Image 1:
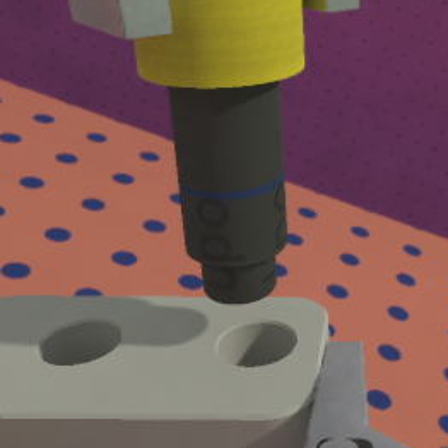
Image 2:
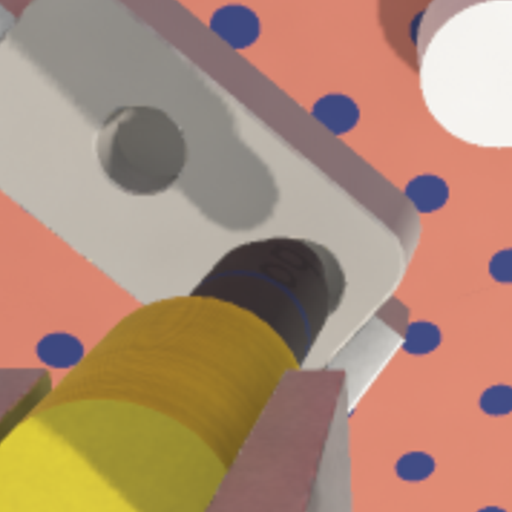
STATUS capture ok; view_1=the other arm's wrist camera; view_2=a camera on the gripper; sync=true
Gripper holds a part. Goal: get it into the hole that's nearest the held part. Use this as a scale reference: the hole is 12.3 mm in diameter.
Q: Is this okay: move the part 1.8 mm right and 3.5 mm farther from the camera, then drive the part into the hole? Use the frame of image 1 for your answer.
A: Not yet. That move goes the wrong way. Move the part 1.8 mm right and 3.5 mm closer to the camera. Then push it straight in.
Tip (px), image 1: (240, 286)
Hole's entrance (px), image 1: (256, 342)
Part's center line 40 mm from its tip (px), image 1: (220, 37)
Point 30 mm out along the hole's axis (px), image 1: (243, 167)
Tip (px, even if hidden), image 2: (283, 277)
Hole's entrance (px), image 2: (299, 281)
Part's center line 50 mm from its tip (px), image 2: (148, 468)
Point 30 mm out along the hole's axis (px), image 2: (237, 374)
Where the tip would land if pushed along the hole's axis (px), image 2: (298, 255)
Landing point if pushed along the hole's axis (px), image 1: (244, 331)
